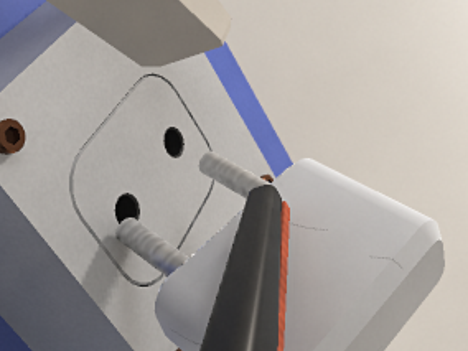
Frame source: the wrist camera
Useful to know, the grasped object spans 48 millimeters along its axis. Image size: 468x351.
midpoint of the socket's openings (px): x=152, y=174
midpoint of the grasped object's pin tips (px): x=167, y=193
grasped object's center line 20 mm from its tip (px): x=243, y=242
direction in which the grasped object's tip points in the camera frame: [-0.74, -0.29, 0.61]
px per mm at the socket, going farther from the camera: 3.6
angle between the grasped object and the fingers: 48.0°
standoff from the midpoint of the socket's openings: 5 mm
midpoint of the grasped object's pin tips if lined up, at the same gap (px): x=173, y=170
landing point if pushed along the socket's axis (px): x=145, y=196
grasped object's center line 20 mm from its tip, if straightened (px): x=261, y=178

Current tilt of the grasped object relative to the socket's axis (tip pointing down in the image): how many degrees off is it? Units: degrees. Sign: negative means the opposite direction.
-28.6

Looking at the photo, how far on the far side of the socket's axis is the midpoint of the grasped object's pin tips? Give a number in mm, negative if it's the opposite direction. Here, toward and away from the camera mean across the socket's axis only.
-3

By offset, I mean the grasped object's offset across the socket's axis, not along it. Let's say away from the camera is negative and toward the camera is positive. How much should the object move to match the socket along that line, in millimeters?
-3 mm

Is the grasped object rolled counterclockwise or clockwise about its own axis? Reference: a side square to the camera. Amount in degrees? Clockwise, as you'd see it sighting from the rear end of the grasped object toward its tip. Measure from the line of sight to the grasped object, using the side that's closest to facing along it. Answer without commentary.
24.3° clockwise

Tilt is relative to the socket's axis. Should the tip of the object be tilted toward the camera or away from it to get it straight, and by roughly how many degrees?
Toward the camera, 12.4°
